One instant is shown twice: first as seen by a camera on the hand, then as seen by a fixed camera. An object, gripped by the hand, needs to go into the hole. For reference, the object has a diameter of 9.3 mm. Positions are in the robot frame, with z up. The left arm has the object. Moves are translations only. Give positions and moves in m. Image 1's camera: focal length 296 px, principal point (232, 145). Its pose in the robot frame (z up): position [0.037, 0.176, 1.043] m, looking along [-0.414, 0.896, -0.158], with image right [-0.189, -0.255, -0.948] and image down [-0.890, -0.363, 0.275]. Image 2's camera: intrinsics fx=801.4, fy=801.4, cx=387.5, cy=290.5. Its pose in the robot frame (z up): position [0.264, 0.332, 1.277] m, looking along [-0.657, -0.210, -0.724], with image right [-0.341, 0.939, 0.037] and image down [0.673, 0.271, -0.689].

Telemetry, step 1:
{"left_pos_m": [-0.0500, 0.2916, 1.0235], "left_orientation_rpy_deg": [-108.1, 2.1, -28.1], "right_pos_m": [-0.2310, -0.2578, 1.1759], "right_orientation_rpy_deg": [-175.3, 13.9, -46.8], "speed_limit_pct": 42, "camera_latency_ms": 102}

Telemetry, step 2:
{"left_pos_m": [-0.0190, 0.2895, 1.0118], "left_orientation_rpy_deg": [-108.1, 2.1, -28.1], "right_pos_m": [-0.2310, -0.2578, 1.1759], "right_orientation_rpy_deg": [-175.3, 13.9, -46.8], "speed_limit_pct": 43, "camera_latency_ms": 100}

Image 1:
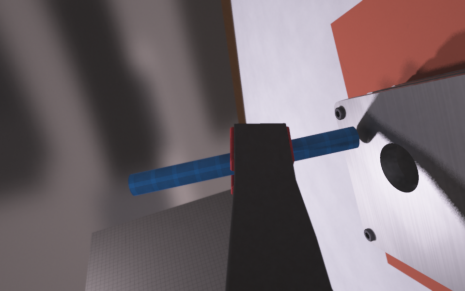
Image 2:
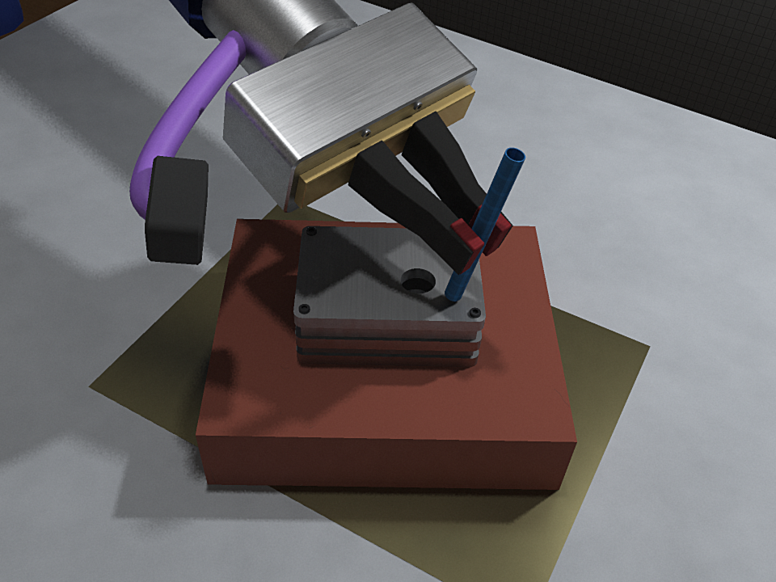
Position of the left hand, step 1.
[-0.0500, 0.2916, 1.0235]
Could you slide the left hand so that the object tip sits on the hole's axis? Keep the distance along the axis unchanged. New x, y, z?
[-0.0246, 0.2686, 1.0118]
